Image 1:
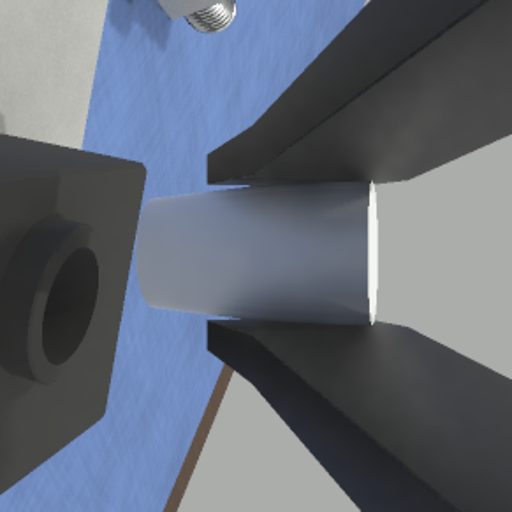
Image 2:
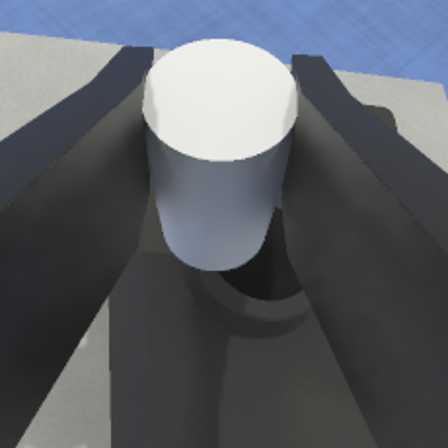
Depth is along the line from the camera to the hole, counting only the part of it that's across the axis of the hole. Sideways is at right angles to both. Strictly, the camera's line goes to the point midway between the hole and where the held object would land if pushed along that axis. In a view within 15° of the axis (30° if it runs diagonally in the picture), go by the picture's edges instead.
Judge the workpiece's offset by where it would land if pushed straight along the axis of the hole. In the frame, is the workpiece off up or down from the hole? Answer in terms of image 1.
up
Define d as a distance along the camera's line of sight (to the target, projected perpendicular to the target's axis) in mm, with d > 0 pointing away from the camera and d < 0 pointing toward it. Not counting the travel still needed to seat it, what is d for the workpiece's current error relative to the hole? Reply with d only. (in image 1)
-7.3
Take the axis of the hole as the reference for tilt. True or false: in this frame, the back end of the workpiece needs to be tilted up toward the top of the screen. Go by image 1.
False
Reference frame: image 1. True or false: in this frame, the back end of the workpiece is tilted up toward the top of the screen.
True
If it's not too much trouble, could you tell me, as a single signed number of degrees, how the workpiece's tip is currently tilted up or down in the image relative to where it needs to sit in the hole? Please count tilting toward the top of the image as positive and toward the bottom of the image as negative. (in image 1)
-13.2°
